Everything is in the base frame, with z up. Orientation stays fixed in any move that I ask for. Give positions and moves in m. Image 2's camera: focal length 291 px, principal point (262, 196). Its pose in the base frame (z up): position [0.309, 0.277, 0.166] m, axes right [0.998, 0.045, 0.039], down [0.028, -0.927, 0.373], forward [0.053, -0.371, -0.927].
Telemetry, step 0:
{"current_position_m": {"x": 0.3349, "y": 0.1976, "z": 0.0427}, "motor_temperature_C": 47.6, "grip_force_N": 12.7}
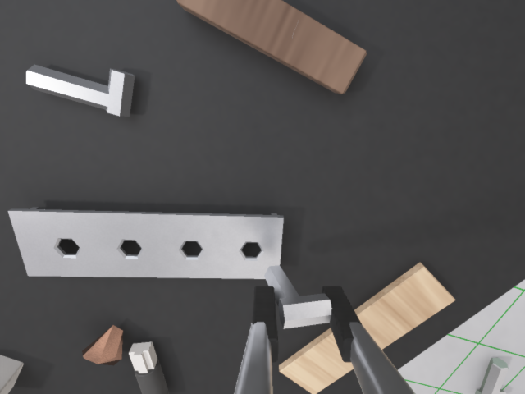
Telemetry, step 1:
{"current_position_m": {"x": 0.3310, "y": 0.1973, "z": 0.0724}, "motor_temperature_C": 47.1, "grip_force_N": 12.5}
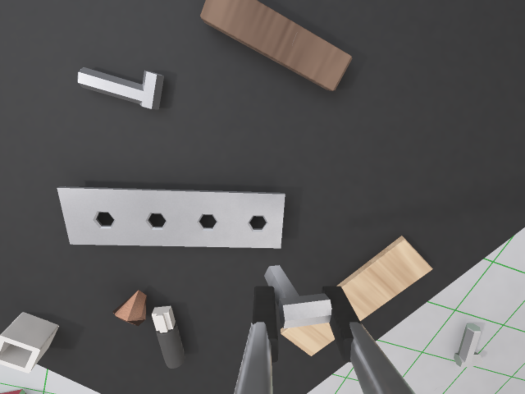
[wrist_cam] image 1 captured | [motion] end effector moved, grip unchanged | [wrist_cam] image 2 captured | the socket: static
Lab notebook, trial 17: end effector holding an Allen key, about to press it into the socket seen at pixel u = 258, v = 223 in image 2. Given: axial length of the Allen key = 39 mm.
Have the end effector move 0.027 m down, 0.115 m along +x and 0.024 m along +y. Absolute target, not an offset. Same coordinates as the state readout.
{"x": 0.4460, "y": 0.2213, "z": 0.0454}
